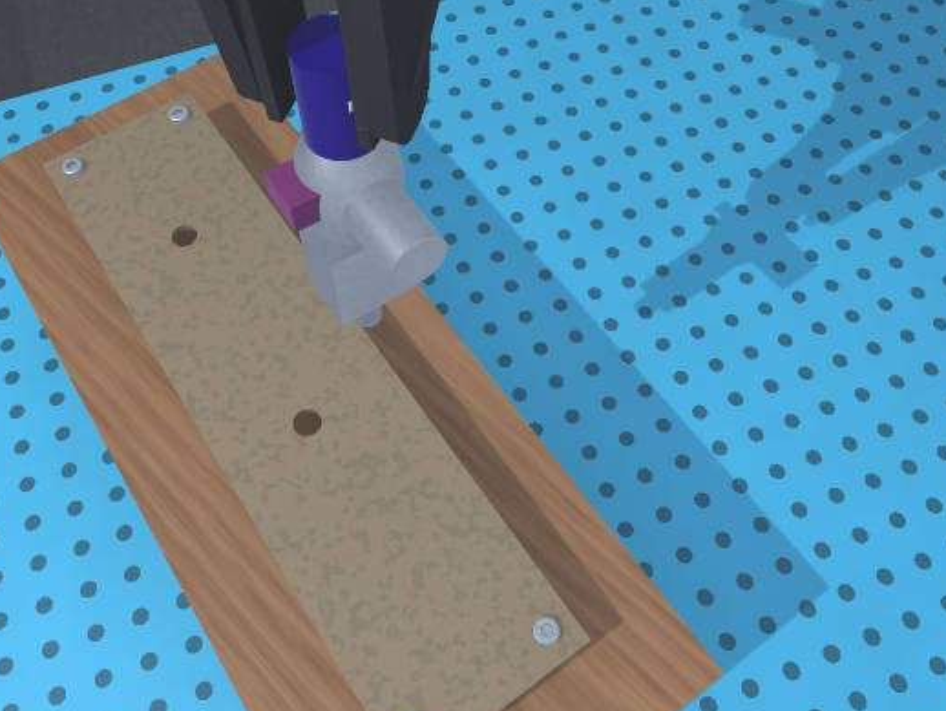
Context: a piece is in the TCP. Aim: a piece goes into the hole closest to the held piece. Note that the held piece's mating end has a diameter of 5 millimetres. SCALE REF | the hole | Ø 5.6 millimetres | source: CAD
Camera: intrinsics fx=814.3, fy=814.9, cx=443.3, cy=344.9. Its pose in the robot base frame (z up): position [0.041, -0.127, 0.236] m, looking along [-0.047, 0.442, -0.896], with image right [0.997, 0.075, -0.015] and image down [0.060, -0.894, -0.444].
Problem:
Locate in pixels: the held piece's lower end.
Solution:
x=367, y=315
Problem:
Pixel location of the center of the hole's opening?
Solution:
x=307, y=422
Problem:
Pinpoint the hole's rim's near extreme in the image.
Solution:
x=311, y=435
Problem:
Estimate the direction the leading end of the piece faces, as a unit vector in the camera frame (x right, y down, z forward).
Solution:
[-0.01, 0.50, 0.87]
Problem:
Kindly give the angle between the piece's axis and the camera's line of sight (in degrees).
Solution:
32.2 deg
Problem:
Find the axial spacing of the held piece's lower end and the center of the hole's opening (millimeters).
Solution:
25 mm
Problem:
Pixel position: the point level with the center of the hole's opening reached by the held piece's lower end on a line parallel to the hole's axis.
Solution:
x=379, y=375
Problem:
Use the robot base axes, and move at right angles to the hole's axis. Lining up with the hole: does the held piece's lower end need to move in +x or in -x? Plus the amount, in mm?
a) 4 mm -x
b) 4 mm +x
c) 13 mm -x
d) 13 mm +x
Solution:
c
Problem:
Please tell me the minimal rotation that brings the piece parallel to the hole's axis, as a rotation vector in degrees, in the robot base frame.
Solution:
[4, -1, 0]
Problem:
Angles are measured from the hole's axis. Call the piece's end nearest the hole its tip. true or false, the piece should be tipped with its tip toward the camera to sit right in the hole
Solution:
false
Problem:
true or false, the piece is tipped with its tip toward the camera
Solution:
true
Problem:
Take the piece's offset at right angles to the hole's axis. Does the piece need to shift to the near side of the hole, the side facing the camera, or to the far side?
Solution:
near
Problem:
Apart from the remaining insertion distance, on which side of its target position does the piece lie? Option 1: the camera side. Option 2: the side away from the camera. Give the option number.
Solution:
2
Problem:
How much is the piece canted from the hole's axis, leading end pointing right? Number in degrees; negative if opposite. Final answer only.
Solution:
-2.5
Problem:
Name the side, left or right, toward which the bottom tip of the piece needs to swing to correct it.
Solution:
right
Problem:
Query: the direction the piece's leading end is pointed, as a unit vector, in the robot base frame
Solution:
[-0.02, -0.06, -1.00]
